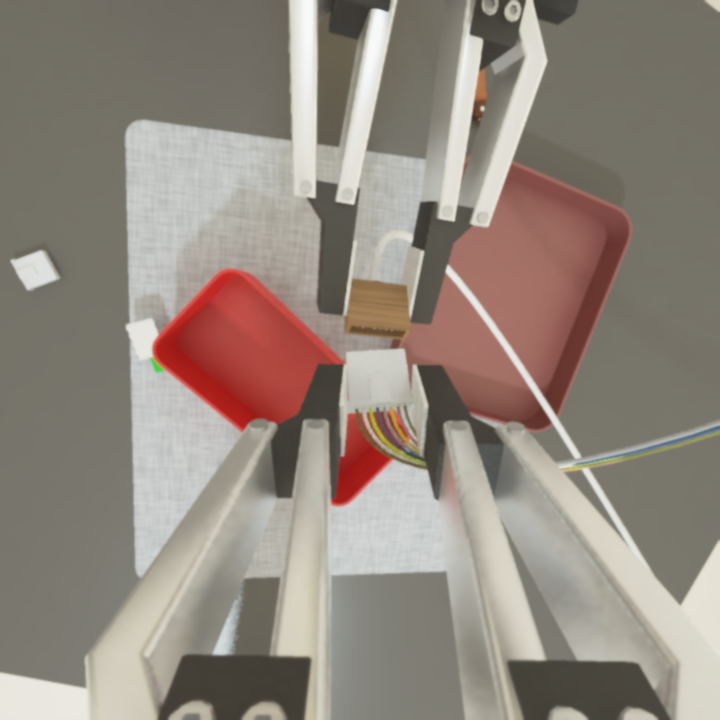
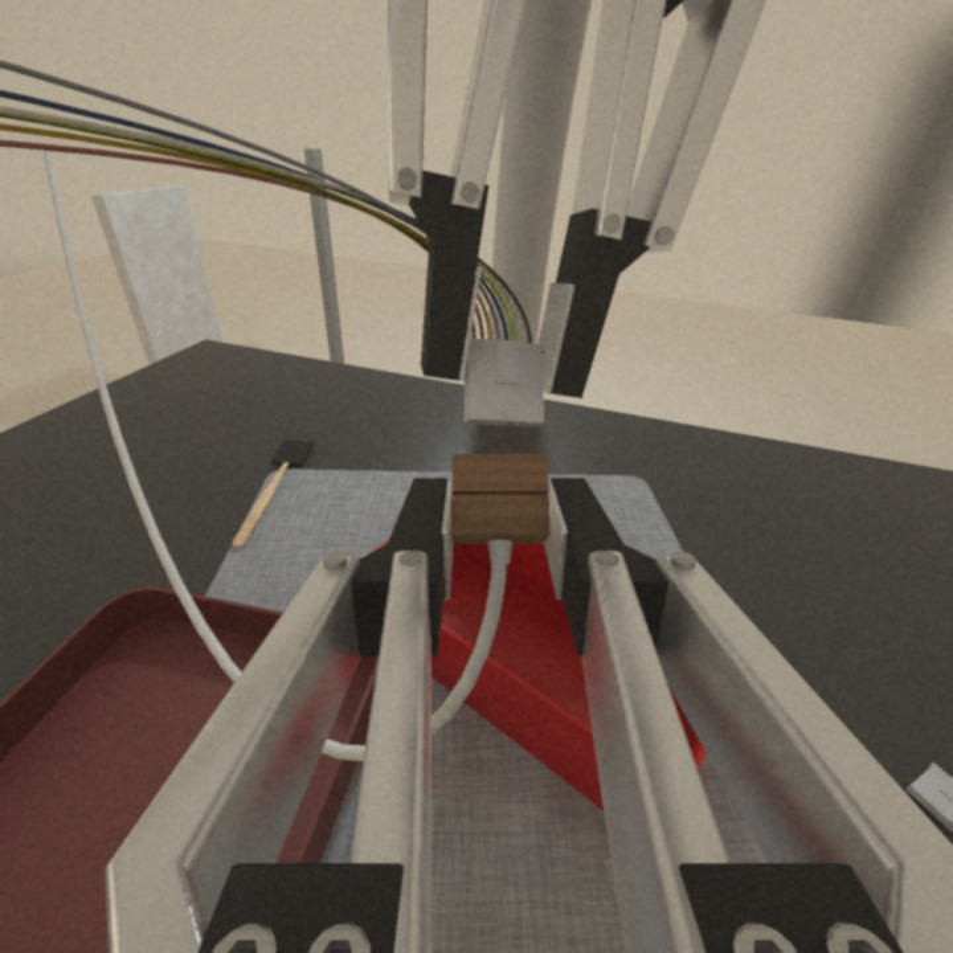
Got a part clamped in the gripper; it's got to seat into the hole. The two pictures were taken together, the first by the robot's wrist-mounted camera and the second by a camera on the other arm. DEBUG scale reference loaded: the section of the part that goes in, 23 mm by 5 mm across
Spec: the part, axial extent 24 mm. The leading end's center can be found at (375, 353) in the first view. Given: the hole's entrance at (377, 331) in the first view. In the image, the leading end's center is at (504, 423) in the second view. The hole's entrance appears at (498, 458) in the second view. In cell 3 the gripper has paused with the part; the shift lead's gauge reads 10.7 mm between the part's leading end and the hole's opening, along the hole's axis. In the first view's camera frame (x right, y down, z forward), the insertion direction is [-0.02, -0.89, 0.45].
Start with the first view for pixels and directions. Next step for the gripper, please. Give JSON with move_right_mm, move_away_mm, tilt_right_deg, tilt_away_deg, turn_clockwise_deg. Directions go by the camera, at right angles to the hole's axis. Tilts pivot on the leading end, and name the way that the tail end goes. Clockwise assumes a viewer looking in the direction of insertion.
{"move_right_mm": 1.5, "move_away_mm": 1.1, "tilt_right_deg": -3, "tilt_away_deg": 8, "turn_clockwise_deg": 13}
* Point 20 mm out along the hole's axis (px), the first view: (379, 375)
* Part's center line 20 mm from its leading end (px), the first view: (379, 397)
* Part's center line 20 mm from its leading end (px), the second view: (503, 358)
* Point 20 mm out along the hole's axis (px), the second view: (498, 395)
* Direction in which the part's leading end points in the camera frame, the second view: [0.01, 0.99, -0.16]
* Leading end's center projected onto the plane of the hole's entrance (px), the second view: (505, 458)
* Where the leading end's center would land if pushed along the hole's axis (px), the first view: (373, 330)
